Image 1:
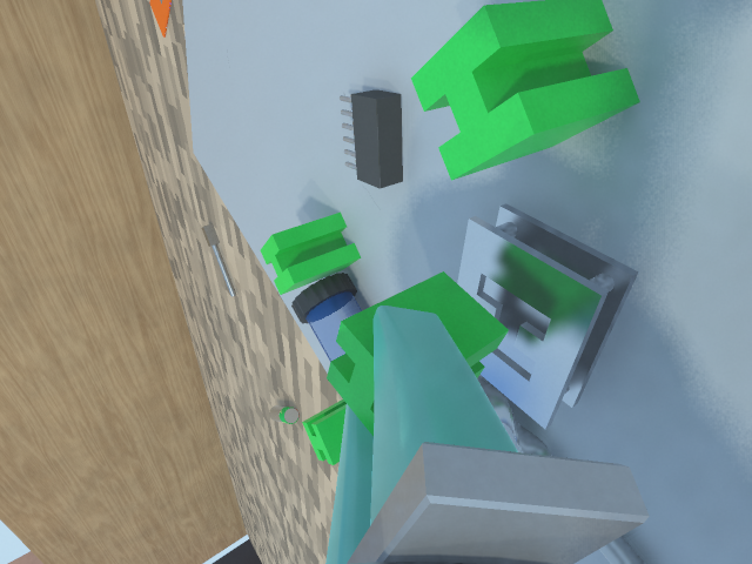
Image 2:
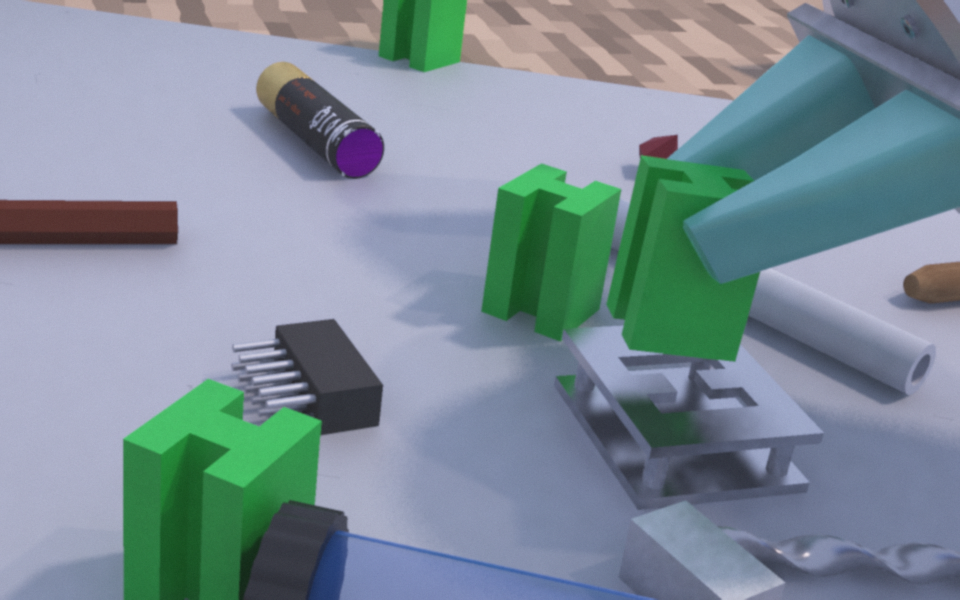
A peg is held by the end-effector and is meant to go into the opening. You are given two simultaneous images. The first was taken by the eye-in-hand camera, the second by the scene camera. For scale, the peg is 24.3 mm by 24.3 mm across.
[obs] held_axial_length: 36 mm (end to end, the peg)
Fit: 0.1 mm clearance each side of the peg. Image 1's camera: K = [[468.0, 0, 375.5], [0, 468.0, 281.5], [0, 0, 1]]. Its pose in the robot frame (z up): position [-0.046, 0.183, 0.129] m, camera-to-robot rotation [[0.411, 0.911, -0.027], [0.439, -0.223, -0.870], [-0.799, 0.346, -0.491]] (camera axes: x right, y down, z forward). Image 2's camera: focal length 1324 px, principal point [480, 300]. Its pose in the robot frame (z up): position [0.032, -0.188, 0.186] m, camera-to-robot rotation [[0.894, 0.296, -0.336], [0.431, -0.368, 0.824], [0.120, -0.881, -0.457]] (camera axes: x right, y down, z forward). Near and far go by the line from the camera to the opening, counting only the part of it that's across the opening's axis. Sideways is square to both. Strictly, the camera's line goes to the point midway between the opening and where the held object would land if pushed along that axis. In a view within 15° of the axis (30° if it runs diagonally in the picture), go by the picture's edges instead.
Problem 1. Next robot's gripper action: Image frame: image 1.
Swing the peg's rear end 5.4 degrees further from the camera, pivoting on its leading end. Twist it 11.9 degrees anticlockwise, as seen from its rear end. Shift the peg 6 mm toward the bottom of the picture and 2 mm nearer to the camera. Then push it straight in.
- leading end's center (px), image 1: [459, 327]
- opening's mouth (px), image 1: [505, 327]
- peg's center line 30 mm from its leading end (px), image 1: [382, 374]
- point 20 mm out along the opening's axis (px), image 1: [456, 356]
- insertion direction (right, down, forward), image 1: [0.80, -0.35, 0.49]
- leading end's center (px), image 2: [668, 332]
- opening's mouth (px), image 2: [687, 380]
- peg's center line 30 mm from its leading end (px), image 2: [700, 207]
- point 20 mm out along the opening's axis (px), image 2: [704, 304]
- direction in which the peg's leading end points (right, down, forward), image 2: [-0.18, 0.91, 0.38]
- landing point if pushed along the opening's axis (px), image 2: [658, 379]
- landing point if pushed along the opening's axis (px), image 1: [489, 311]
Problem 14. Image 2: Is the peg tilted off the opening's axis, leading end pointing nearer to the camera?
yes
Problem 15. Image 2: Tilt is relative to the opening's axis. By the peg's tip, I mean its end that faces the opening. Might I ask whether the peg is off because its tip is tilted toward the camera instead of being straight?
Yes
